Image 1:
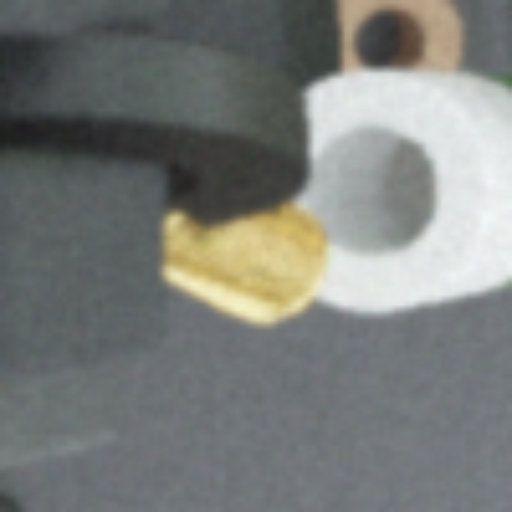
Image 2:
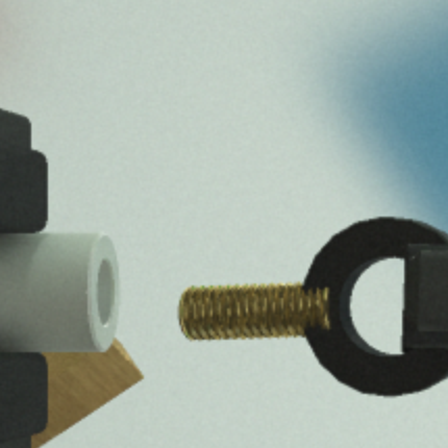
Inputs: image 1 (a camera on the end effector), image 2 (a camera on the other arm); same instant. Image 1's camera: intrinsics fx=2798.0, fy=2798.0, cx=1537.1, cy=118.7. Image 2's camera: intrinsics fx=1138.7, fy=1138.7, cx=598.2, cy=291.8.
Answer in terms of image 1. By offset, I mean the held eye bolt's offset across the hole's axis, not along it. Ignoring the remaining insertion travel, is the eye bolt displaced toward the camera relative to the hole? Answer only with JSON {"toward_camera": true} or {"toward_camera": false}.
{"toward_camera": false}
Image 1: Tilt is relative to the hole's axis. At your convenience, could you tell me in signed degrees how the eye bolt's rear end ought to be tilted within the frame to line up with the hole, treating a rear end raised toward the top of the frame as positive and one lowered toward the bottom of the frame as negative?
-16°
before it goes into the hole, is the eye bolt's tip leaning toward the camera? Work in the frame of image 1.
no
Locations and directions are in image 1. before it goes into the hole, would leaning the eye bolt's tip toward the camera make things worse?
no
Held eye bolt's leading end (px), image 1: [271, 261]
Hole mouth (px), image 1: [370, 191]
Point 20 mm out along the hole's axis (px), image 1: [249, 202]
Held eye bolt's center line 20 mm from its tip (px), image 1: [137, 184]
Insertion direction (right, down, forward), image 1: [-0.04, -0.01, 1.00]
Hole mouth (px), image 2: [106, 292]
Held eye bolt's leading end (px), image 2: [190, 313]
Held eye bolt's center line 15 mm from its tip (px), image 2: [292, 310]
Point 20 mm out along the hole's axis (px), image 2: [257, 292]
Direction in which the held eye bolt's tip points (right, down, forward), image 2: [-0.99, 0.04, 0.11]
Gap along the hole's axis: 10.4 mm
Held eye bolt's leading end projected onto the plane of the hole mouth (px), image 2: [113, 313]
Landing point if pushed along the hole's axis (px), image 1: [333, 252]
